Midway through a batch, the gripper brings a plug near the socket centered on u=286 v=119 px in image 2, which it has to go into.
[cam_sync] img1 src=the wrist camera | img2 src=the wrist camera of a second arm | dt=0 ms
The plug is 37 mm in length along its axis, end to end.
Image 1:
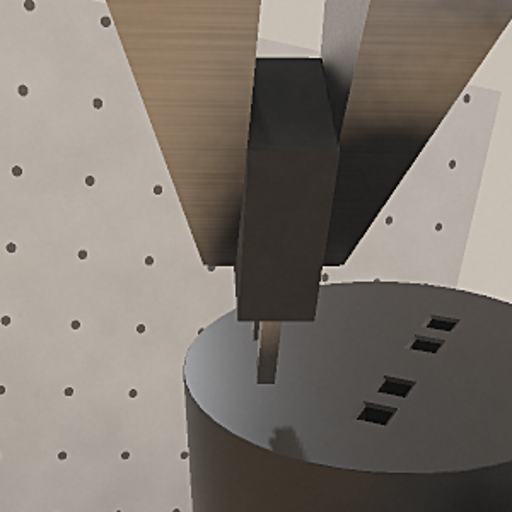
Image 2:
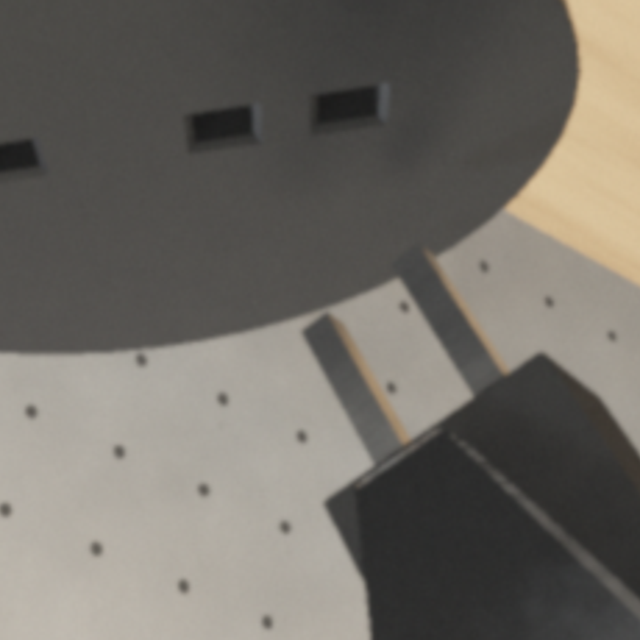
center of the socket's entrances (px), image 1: (384, 399)
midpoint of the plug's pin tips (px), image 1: (263, 355)
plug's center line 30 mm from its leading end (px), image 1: (281, 162)
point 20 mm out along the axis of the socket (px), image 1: (394, 257)
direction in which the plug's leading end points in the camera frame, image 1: [-0.04, 0.61, 0.79]
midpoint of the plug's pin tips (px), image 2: (366, 294)
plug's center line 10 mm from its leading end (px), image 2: (430, 399)
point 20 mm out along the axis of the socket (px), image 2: (335, 405)
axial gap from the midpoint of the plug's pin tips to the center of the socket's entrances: 5.6 mm
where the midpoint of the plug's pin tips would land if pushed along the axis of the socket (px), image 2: (353, 226)
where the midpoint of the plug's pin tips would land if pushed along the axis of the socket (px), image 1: (263, 391)
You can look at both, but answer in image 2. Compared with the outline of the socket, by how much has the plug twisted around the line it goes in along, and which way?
Anticlockwise, 29°.
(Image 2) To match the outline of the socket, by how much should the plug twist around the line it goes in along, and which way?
Clockwise, 29°.
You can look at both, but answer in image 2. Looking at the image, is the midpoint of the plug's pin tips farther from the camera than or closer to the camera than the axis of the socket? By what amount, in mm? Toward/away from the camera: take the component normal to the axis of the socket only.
farther, 16.3 mm
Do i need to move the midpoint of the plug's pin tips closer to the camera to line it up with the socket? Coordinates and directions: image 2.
yes
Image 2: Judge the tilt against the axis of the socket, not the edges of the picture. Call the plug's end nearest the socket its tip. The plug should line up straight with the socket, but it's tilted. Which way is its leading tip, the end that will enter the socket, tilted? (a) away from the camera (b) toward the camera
a
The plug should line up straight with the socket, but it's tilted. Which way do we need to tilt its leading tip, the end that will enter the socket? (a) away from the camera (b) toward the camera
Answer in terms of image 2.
b
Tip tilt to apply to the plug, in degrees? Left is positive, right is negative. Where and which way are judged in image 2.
-16°
